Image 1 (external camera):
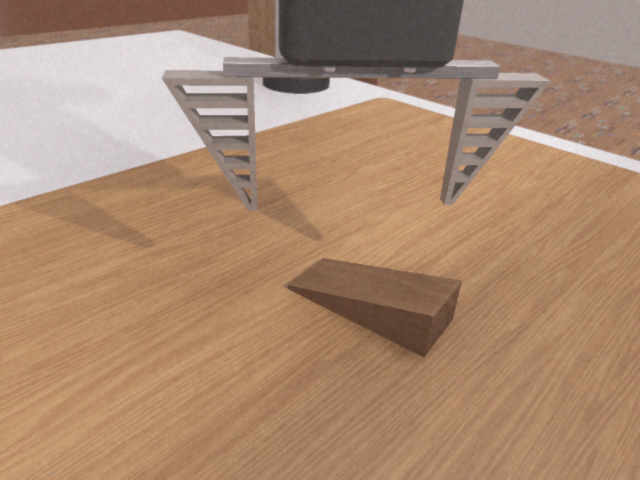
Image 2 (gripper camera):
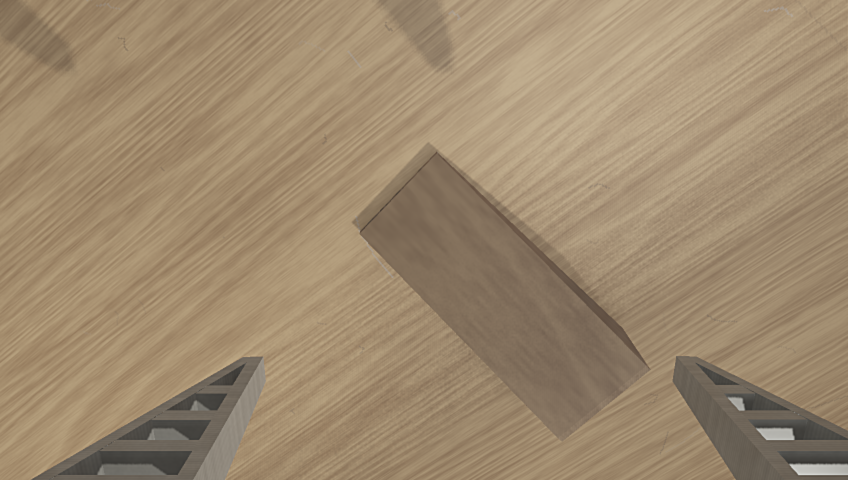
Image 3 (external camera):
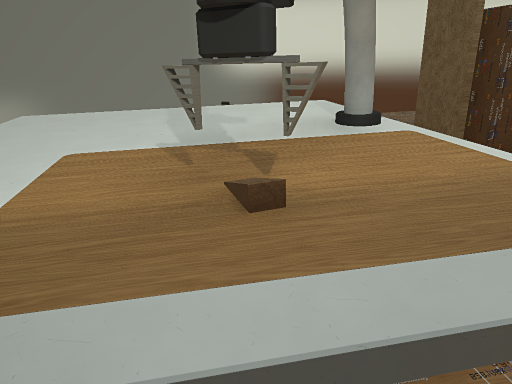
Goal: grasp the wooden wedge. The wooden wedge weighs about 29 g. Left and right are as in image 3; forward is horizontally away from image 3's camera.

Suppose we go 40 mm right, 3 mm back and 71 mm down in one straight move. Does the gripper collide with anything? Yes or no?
Yes
